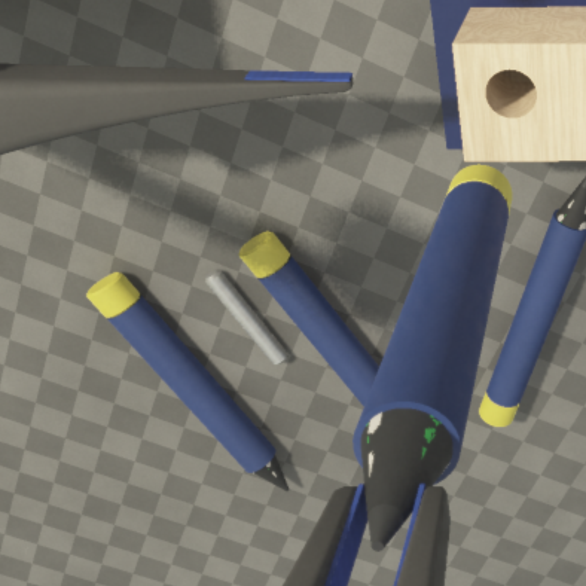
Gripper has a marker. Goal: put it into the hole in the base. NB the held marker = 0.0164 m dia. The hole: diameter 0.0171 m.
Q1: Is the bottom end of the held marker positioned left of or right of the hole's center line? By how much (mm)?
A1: Left, 0.3 mm

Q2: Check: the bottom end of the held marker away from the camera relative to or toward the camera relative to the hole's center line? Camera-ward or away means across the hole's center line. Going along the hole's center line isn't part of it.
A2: Toward

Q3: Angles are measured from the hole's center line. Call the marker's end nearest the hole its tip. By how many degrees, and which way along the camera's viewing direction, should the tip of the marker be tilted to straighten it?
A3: 7° toward the camera

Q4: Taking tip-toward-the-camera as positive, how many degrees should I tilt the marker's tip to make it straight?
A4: 7 degrees
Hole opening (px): (511,94)
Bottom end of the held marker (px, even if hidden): (481,193)
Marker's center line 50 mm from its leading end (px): (457,275)
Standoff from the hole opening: 73.9 mm
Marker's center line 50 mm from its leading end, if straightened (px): (450,298)
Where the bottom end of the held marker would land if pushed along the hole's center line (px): (511,90)
